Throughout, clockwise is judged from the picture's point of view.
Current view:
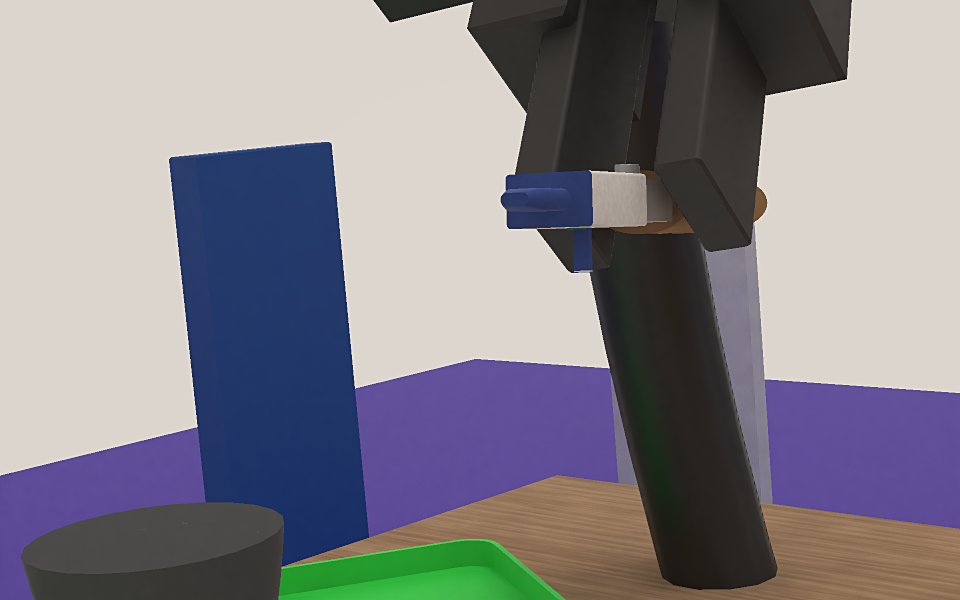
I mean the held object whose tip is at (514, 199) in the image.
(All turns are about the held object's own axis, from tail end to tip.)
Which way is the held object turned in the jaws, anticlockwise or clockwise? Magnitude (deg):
Clockwise, 7 deg
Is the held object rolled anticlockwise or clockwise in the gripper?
Clockwise
